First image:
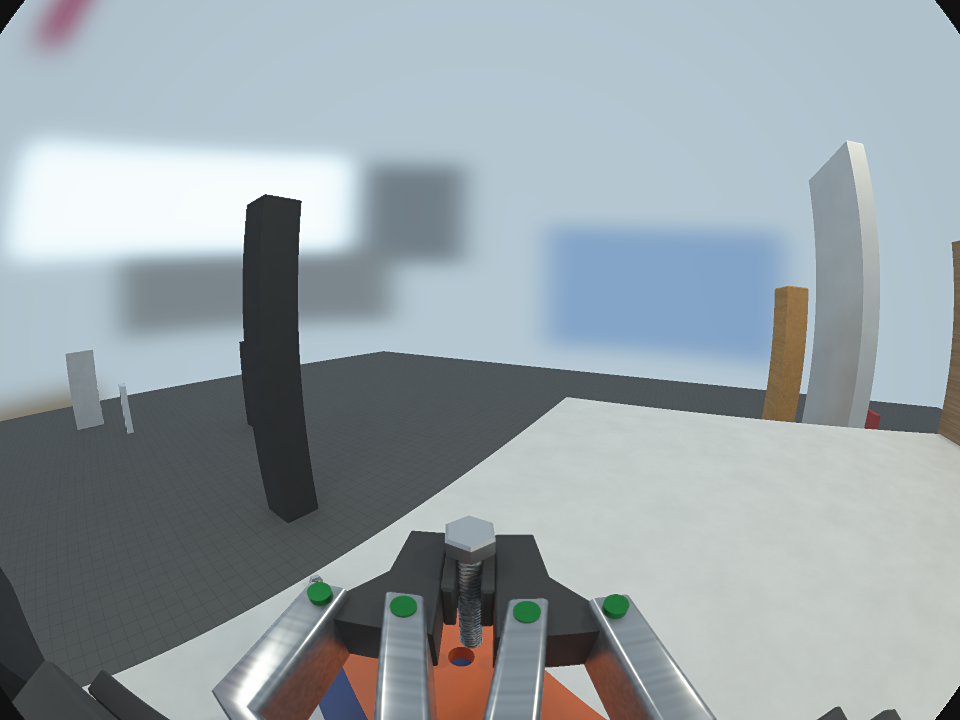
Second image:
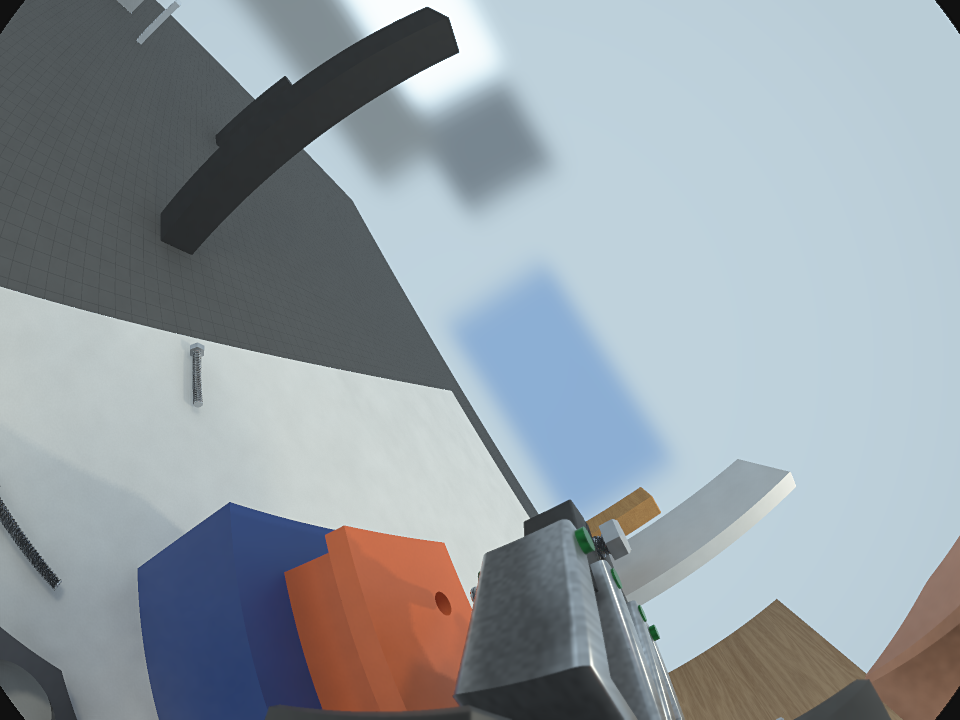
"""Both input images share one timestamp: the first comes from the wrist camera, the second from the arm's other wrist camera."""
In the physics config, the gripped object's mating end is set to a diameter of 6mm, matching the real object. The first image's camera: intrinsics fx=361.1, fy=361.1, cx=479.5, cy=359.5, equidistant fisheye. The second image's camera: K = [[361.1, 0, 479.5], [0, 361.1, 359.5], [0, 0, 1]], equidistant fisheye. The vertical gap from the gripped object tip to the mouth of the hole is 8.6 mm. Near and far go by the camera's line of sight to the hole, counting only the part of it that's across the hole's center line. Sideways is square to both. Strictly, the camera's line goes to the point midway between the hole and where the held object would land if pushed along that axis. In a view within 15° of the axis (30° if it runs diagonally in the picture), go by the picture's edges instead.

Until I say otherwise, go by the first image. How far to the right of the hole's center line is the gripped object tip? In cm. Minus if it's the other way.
0.27

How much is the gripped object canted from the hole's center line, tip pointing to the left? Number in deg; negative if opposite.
-1

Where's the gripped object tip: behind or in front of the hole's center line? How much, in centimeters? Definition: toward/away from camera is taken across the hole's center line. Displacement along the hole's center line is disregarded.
In front, 0.02 cm

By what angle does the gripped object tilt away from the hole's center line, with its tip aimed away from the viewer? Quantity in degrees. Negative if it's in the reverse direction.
6

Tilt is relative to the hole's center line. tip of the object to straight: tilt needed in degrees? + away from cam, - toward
-6°

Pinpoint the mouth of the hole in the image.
(461, 656)

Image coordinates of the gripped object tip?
(471, 640)

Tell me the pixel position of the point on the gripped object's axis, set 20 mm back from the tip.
(470, 597)

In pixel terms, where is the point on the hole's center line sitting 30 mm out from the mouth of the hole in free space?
(459, 586)

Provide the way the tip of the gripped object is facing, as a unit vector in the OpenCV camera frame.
[-0.01, 0.97, 0.25]

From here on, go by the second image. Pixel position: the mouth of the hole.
(443, 603)

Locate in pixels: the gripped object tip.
(475, 597)

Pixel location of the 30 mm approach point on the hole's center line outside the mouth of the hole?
(543, 558)

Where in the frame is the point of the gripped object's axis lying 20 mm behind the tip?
(544, 572)

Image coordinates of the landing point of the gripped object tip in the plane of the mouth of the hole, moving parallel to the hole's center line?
(449, 607)

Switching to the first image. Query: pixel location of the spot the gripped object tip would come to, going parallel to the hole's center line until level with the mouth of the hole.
(471, 657)

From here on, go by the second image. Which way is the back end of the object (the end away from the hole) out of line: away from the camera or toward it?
Toward it

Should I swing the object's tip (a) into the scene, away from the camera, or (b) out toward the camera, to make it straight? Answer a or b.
b
